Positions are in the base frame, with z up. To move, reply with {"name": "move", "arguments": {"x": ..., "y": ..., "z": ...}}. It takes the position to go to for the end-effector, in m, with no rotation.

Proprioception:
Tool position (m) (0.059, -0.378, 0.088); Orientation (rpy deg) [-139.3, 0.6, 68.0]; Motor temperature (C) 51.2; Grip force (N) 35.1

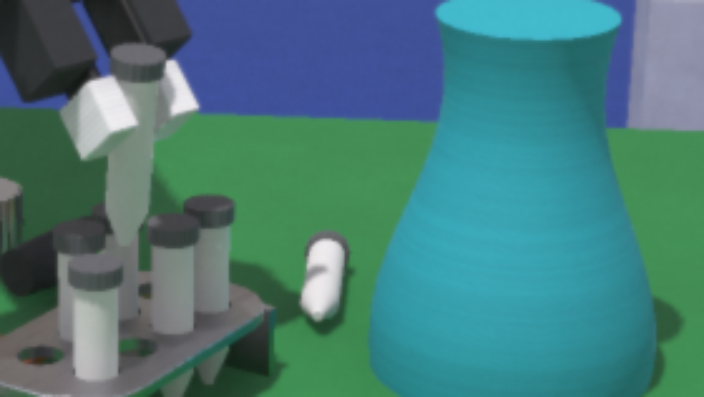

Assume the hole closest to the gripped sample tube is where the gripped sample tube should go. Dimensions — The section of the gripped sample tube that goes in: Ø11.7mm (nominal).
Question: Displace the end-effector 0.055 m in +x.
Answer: {"name": "move", "arguments": {"x": 0.114, "y": -0.378, "z": 0.088}}
